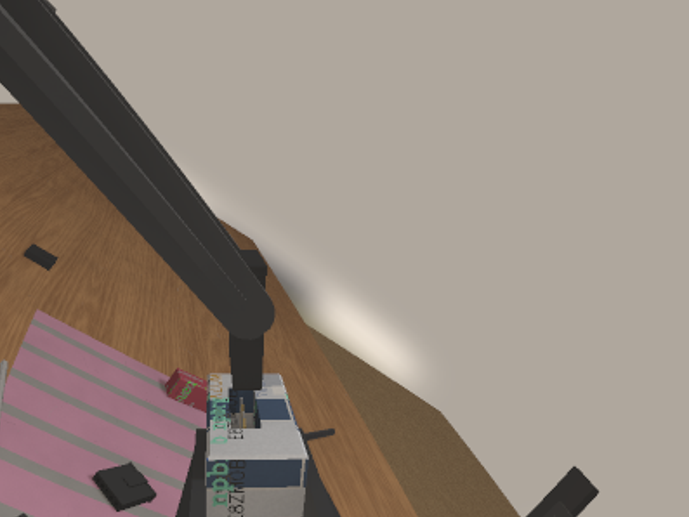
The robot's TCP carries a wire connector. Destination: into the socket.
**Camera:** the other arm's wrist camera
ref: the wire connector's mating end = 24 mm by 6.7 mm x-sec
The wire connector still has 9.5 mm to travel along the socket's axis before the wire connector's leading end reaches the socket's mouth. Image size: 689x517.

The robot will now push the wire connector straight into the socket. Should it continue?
Yes. It's lined up and straight, so slide it straight in.
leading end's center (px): [244, 371]
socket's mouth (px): [243, 406]
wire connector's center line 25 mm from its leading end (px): [246, 272]
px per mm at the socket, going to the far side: 1.6
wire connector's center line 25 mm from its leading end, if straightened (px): [246, 272]
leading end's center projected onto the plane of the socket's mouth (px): [243, 406]
